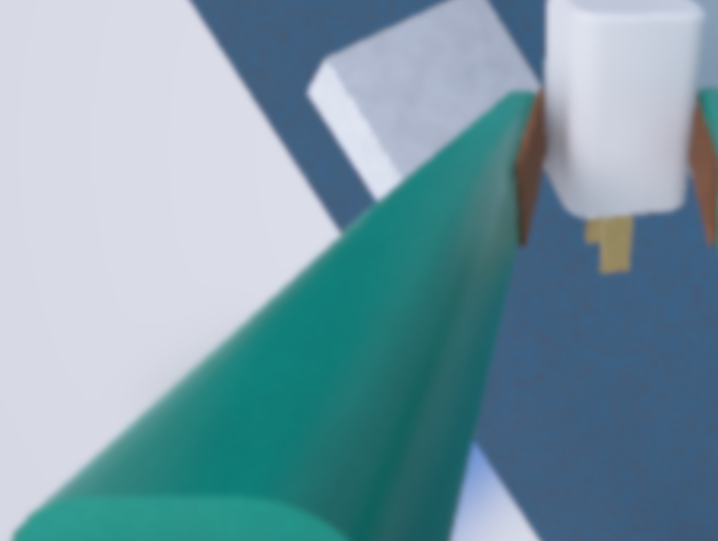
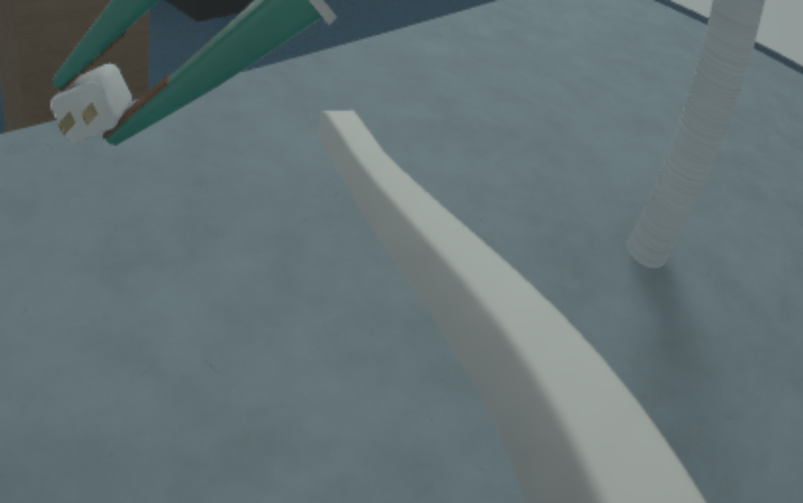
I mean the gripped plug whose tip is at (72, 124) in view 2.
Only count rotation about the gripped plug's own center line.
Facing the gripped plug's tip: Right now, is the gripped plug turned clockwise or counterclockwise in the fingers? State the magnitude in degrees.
clockwise, 17 degrees
